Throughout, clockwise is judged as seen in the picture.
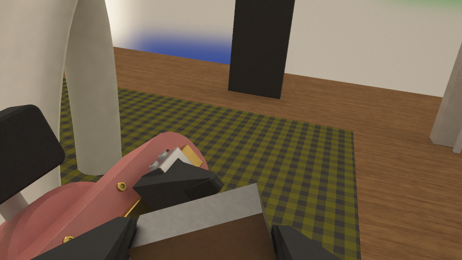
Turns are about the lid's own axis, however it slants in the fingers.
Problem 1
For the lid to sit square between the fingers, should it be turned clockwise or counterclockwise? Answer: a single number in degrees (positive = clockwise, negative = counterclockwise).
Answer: 21
